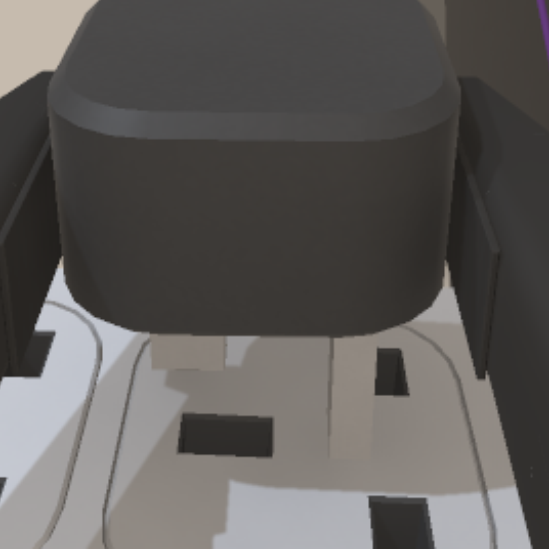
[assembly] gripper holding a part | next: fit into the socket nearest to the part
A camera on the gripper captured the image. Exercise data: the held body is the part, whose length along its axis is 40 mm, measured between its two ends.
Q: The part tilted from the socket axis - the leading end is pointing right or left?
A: Right

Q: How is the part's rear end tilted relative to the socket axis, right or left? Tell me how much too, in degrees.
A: Left, 3°

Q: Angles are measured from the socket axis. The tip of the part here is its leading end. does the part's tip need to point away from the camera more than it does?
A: no

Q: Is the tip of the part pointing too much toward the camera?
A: No

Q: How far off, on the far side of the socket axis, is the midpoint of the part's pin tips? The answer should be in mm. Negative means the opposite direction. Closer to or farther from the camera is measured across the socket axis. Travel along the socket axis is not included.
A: 9.0

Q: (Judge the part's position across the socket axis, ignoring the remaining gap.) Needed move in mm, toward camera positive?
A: 9.0 mm

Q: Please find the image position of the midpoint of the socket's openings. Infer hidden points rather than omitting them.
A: (298, 438)

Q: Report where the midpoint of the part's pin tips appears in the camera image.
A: (257, 362)

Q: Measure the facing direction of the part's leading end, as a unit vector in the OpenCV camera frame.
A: [-0.01, 0.91, 0.41]

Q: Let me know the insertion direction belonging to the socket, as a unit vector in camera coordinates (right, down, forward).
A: [-0.06, 0.92, 0.38]

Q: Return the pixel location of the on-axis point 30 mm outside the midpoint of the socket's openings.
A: (319, 185)

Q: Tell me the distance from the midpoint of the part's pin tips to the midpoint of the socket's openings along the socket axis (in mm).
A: 1.8 mm

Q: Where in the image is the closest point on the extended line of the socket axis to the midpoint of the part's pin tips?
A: (299, 424)

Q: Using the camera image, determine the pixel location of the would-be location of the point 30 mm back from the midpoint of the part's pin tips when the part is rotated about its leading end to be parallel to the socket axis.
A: (271, 120)

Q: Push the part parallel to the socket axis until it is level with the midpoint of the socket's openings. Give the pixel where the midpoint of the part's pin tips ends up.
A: (256, 375)
